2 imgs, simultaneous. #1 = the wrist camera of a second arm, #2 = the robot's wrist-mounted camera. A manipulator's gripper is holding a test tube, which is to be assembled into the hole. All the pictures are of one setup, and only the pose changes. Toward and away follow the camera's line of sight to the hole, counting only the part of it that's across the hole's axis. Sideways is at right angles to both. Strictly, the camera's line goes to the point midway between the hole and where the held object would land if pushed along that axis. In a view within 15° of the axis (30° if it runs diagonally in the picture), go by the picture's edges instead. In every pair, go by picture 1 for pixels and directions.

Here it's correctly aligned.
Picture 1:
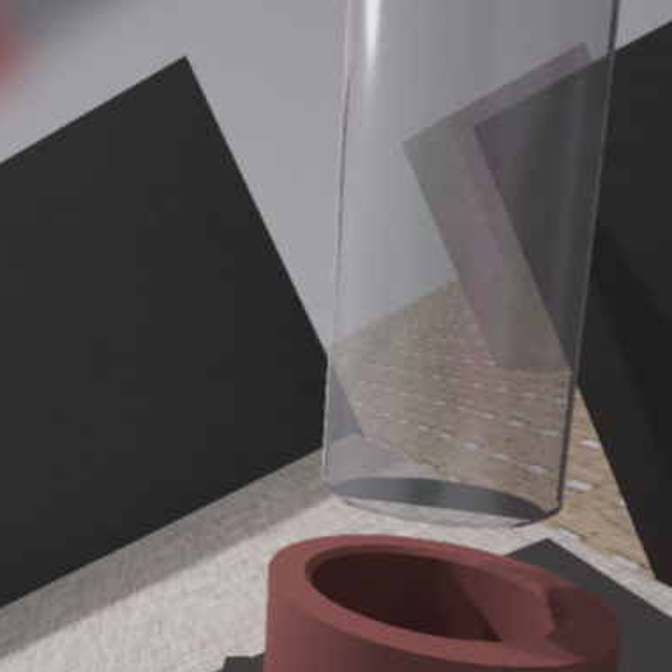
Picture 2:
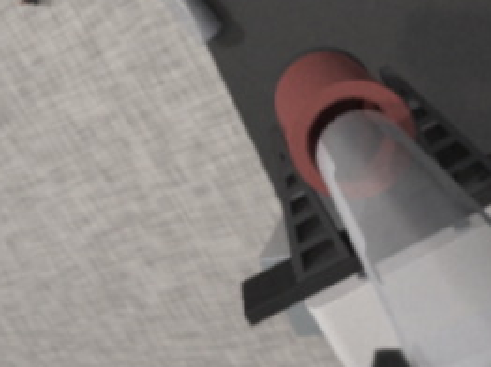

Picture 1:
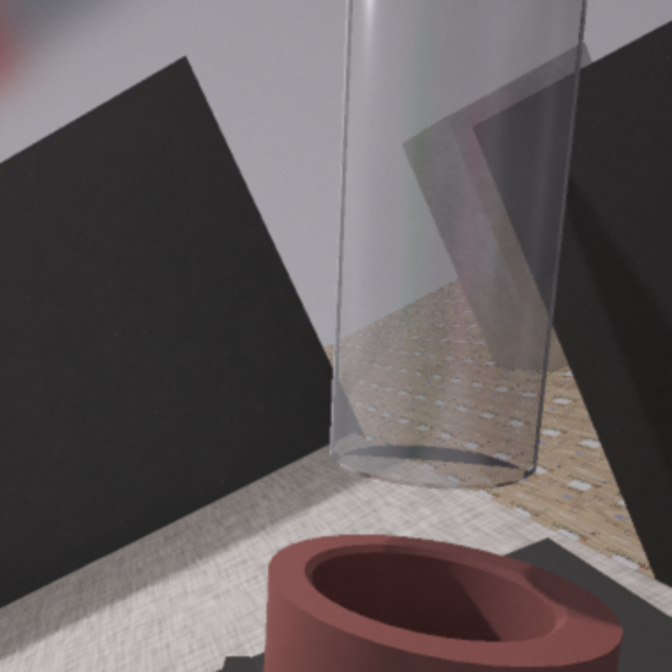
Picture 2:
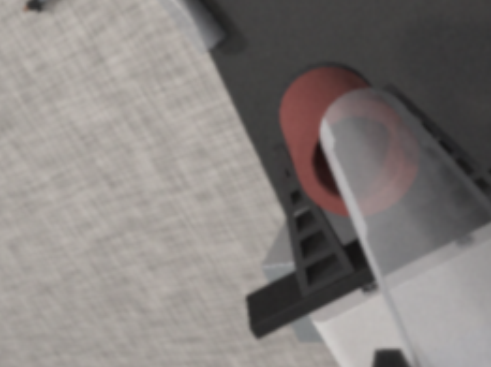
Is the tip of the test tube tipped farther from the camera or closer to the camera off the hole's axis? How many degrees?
4° farther
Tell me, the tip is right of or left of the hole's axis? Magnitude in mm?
0.9 mm left
